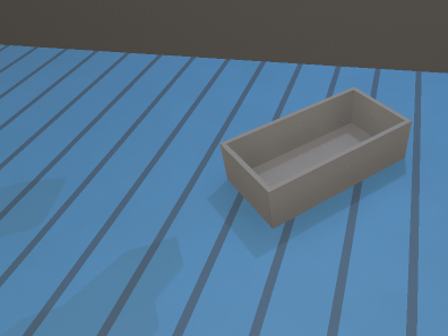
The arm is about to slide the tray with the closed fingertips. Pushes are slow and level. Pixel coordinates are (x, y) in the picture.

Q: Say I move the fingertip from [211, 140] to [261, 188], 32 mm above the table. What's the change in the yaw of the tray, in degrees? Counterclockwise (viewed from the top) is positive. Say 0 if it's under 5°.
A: 38
